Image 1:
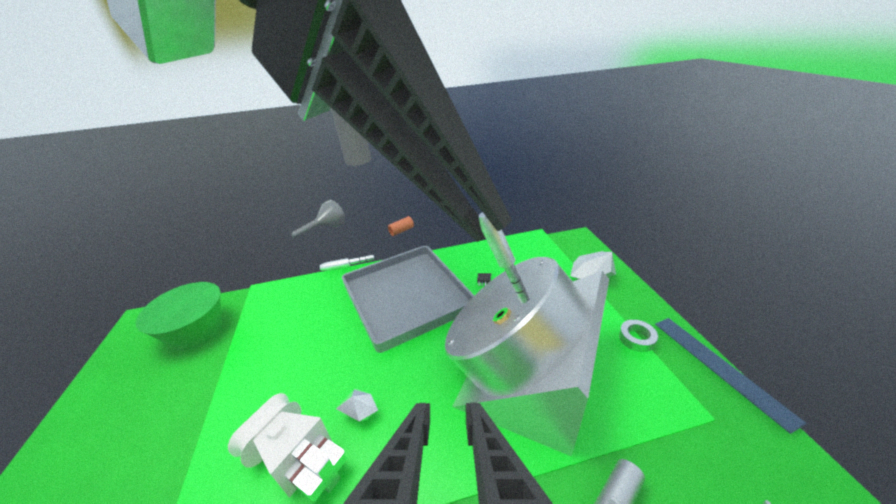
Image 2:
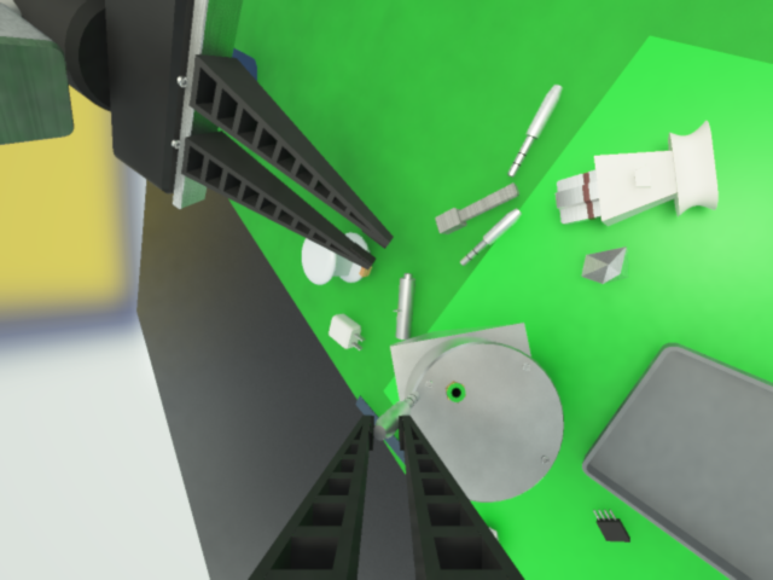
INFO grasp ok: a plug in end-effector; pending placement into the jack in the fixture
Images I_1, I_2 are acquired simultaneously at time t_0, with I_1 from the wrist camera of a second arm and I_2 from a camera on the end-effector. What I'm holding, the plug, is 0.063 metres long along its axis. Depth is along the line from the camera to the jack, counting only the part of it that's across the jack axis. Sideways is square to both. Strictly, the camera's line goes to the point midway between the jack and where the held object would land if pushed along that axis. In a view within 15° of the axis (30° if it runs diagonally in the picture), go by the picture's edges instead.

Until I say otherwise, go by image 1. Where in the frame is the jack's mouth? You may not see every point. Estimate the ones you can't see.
[500, 314]
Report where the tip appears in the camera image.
[525, 300]
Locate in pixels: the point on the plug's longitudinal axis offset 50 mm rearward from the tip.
[493, 234]
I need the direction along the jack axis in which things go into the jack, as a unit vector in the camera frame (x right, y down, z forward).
[0.65, 0.74, 0.16]
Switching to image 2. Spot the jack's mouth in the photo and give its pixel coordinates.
[456, 392]
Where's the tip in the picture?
[415, 395]
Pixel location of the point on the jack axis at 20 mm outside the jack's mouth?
[464, 402]
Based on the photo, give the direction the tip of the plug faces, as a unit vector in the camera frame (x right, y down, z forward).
[0.35, 0.08, 0.93]
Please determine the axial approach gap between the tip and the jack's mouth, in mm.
4.9 mm
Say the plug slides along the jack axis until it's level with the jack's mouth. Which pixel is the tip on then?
[415, 393]
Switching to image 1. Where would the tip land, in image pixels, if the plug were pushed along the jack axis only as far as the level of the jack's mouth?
[530, 306]
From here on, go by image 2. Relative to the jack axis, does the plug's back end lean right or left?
Left
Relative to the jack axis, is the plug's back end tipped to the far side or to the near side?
Near side
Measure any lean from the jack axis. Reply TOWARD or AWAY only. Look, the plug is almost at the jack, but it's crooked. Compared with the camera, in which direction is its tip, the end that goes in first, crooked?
AWAY
